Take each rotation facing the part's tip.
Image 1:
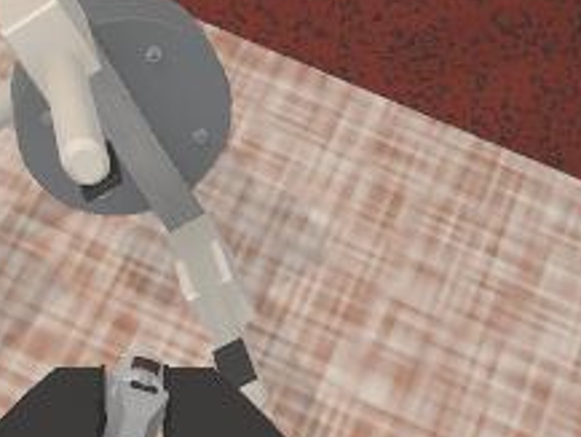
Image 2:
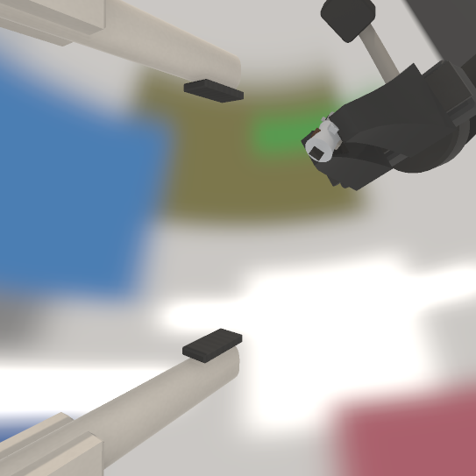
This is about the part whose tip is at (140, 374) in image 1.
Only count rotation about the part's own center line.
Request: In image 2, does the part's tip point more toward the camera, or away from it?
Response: toward
